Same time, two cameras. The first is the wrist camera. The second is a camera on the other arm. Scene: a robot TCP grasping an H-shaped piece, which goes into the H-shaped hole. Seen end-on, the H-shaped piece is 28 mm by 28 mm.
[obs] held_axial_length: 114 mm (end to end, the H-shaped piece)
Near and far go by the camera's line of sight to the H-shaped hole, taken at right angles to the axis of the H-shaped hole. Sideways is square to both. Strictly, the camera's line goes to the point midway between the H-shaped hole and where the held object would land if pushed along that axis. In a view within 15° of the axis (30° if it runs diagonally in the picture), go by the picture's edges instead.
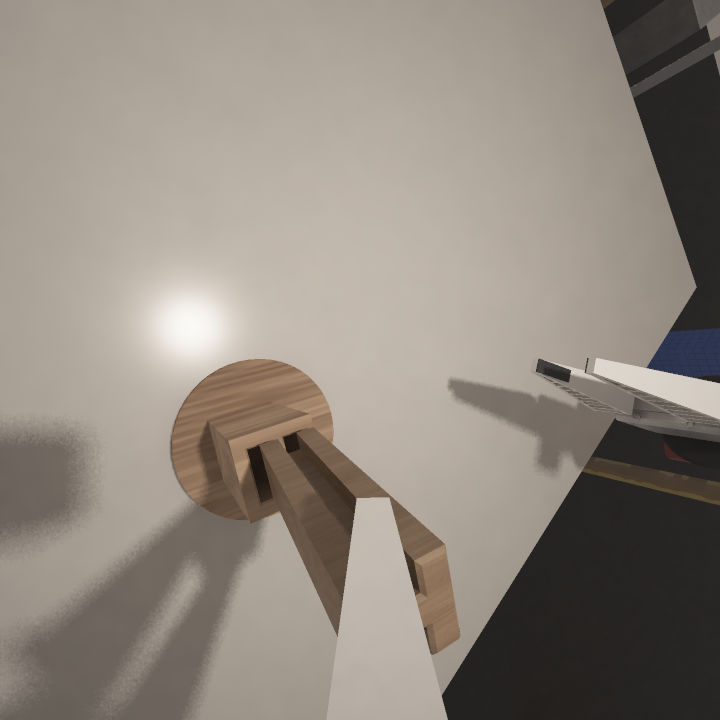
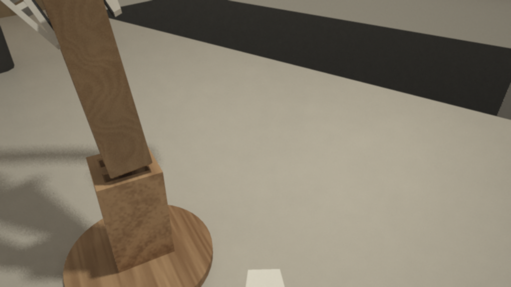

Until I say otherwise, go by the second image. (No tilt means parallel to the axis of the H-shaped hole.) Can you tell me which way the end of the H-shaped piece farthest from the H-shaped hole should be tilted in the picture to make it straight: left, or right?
Right
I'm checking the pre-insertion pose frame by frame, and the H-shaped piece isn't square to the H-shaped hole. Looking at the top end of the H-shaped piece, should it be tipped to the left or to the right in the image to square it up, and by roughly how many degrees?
To the right, about 6°
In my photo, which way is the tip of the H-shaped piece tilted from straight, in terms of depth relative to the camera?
Toward the camera
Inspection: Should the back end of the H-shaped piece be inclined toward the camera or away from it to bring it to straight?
The back end should be inclined 6° toward the camera.
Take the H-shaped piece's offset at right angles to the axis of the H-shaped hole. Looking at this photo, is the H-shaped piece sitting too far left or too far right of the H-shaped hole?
It's sitting too far right.
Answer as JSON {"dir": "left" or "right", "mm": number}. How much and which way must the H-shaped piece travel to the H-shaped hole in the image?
{"dir": "left", "mm": 3}
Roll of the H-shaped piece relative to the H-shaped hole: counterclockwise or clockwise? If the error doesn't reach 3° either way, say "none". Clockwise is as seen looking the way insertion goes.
none
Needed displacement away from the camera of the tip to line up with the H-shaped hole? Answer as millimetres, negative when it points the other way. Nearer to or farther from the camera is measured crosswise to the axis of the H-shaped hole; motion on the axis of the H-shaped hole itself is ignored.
+5
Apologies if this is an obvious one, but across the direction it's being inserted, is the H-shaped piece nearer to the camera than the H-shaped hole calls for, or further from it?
nearer
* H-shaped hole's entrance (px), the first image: (281, 466)
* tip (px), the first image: (292, 460)
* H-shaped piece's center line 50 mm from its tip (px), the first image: (323, 503)
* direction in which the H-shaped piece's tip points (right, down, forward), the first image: [-0.41, -0.11, 0.91]
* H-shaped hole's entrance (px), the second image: (123, 164)
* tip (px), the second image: (127, 163)
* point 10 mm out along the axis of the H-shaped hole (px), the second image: (120, 152)
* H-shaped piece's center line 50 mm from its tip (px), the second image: (104, 95)
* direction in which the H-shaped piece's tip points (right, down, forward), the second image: [0.12, 0.86, 0.49]
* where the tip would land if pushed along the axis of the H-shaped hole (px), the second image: (128, 167)
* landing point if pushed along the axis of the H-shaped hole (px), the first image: (290, 458)
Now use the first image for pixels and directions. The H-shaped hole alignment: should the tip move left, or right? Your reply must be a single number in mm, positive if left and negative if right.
+5
